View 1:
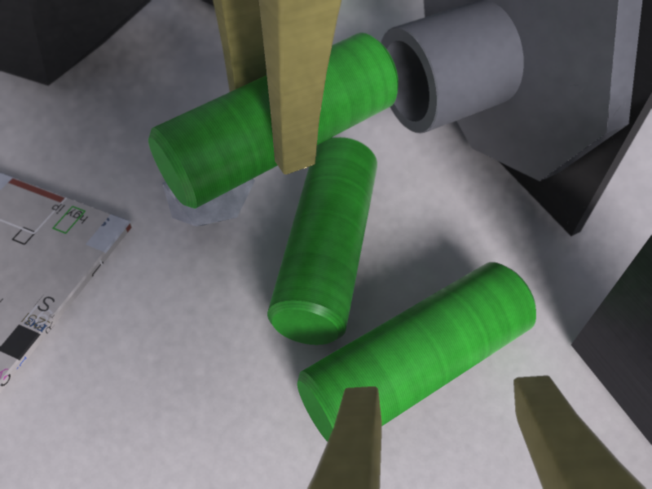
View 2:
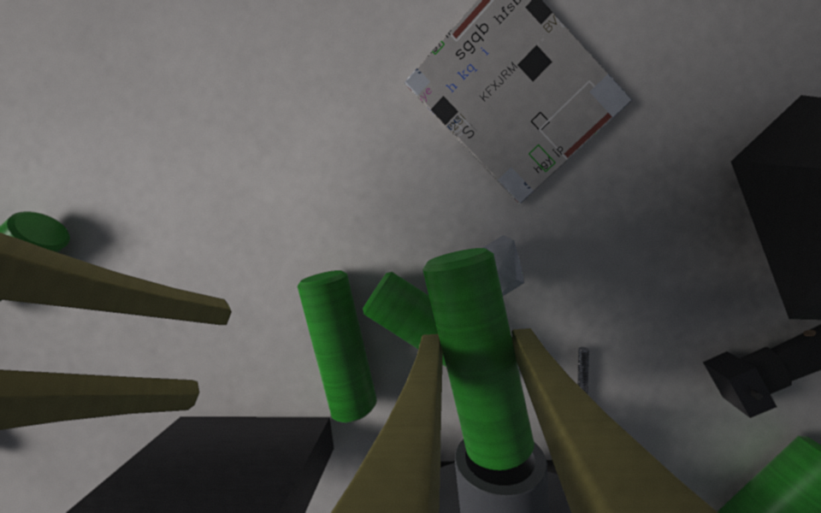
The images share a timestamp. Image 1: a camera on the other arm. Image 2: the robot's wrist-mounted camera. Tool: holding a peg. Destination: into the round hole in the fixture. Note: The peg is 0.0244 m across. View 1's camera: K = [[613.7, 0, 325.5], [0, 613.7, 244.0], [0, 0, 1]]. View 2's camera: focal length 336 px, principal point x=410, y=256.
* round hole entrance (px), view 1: x=405, y=82
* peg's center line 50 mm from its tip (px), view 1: x=238, y=136
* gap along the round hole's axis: 12.1 mm
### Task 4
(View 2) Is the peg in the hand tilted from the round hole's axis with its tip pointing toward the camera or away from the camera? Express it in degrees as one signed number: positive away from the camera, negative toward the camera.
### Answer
-1
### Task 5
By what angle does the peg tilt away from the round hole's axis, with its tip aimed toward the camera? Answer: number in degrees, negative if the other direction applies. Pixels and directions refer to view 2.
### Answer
1
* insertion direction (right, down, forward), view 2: [0.12, 0.98, 0.18]
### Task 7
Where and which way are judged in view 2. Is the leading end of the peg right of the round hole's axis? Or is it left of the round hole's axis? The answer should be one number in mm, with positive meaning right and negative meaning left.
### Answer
0.7
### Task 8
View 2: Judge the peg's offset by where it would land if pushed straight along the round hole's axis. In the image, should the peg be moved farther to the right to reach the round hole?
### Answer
No
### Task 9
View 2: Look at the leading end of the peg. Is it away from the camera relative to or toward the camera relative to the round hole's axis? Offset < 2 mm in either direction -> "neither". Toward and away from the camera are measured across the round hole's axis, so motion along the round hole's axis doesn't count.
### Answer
toward
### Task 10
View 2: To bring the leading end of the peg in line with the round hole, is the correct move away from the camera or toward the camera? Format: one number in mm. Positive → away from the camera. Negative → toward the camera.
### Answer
9.5
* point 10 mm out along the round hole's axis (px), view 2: x=497, y=434
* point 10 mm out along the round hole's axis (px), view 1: x=379, y=91
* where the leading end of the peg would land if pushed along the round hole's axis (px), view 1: x=409, y=58
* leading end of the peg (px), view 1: x=377, y=69
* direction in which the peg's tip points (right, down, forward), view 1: [0.81, -0.48, 0.33]
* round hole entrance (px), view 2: x=499, y=456
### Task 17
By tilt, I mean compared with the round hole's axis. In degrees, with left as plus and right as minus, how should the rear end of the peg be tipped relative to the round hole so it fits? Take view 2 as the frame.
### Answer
-8°
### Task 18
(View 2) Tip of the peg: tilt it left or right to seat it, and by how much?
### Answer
Left by 8°
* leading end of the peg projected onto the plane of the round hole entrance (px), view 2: x=502, y=476
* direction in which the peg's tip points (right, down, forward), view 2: [0.24, 0.96, 0.12]
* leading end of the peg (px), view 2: x=500, y=448
